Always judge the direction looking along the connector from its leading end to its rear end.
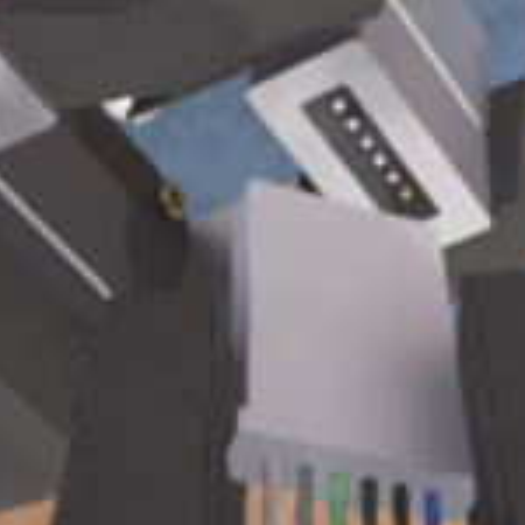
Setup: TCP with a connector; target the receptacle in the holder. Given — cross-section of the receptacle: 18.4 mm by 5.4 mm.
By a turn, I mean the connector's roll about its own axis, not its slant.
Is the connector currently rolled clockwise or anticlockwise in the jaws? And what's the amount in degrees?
23 degrees anticlockwise
